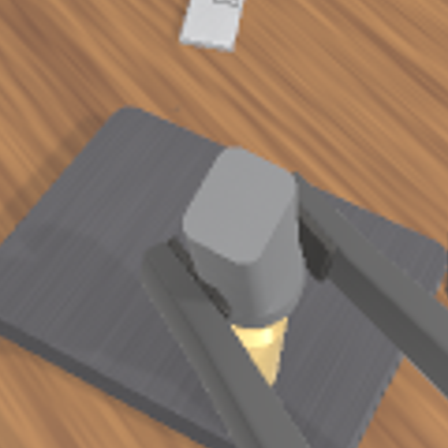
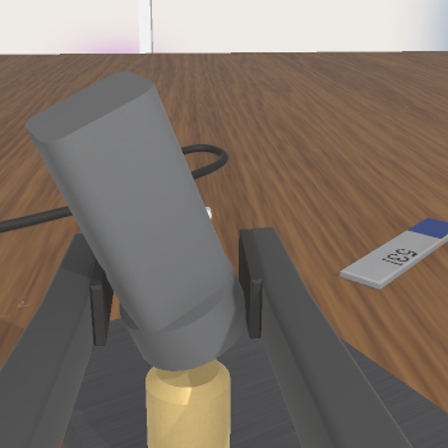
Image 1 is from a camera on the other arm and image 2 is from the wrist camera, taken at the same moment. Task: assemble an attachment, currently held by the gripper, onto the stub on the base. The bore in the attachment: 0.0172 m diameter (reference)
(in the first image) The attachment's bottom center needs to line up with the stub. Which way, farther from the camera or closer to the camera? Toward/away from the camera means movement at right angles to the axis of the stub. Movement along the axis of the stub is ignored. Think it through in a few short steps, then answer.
The first image: bottom at (251,277), stub at (250,309)
The second image: bottom at (193,324), stub at (187,368)
Let g be the gap along the axis, d the offset away from the first image's camera, and s the offset to the right in the first image
s ≈ -0.7 mm
In the first image it looks 6.6 mm out along the axis: 0.59 g + 0.81 d = 6.6
In the second image it looks 7.8 mm out along the axis: 0.84 g + 0.39 d - 0.38 s = 7.8
Solving: g = 7.8 mm, d = 2.4 mm
So: closer
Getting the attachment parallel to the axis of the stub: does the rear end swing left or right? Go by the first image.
right
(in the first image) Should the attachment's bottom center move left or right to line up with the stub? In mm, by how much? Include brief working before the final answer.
Bottom at (251,277), stub at (250,309)
Gap along the axis ≈ 7.7 mm
Pushed straight on, it lands at (248,298)
Its miss has a component of 3.5 px left
Scale that way ≈ 4.71 px/mm
Offset = 3.5 / 4.71 = 0.7 mm
So: right, 0.7 mm
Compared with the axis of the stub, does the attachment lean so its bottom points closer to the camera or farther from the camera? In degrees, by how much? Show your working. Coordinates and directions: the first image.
If it were straight, the attachment would be seen about 37° from end-on
It's seen about 15° from end-on
Its rear end leans 37 - 15 = 22° closer to the camera, so its bottom points farther from the camera
So: farther, 22°
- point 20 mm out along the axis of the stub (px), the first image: (259,250)
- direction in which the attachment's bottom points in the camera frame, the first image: [0.12, 0.43, 0.89]
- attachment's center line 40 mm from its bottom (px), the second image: (109,148)
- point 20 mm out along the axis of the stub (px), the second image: (186,270)
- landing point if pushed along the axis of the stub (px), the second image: (194,361)
